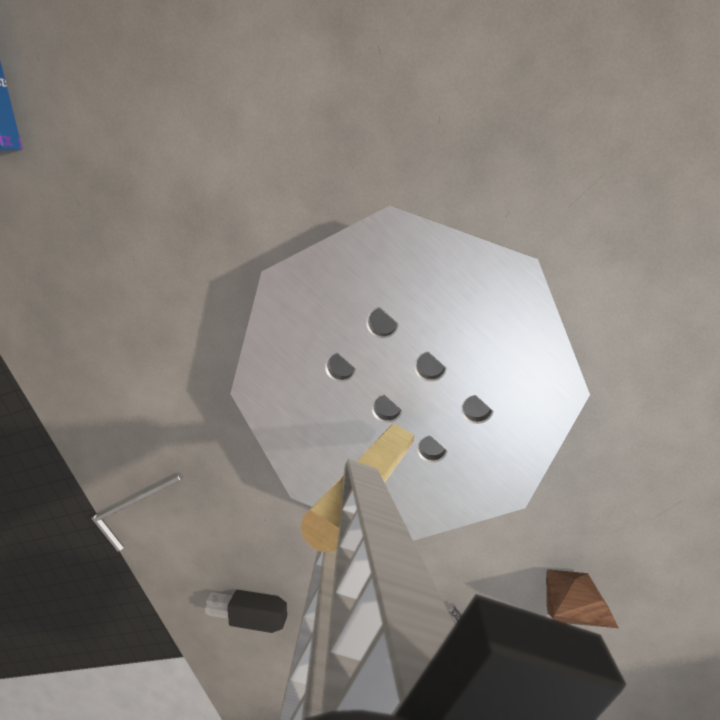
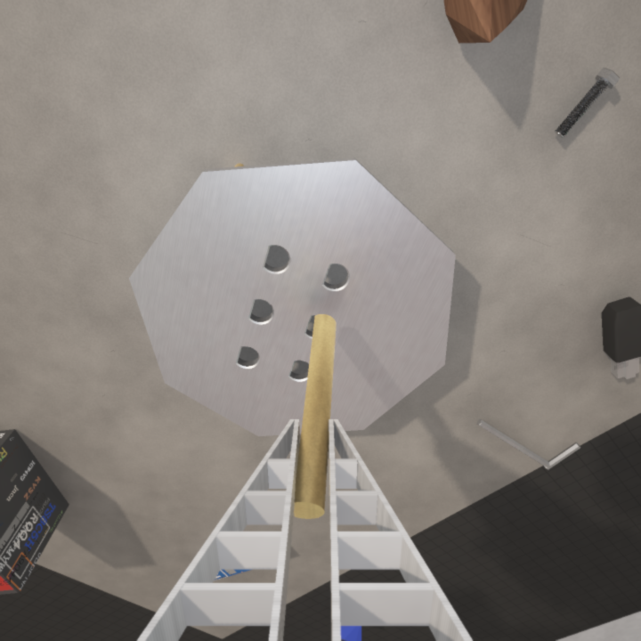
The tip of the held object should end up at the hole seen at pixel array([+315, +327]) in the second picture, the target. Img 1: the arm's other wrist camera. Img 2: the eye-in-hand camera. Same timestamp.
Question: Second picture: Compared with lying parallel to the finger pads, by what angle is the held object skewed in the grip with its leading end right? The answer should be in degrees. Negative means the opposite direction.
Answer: 3.6

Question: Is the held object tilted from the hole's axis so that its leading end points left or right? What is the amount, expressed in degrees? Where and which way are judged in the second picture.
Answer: 4.6° right

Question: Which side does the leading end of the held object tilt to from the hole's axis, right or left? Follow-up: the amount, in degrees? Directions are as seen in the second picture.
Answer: 4.6° right

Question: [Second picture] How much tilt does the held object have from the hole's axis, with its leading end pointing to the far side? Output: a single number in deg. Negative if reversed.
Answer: -12.1

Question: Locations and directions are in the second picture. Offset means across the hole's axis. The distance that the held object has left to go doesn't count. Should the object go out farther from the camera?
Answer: Yes

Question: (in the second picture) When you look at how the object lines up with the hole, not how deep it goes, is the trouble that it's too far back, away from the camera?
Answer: No

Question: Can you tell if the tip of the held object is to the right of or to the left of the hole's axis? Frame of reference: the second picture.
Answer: Right

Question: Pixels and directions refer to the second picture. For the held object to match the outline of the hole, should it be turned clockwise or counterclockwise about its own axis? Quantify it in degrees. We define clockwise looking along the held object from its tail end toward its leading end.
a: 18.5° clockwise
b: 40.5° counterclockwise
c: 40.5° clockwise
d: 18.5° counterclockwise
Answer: a
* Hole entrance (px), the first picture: [386, 408]
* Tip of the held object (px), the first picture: [400, 435]
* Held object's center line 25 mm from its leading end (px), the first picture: [383, 455]
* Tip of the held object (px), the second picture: [322, 324]
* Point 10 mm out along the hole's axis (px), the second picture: [315, 338]
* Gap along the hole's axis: 12 mm
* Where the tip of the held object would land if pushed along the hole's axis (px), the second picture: [322, 310]
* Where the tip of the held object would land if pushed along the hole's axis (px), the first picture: [402, 423]
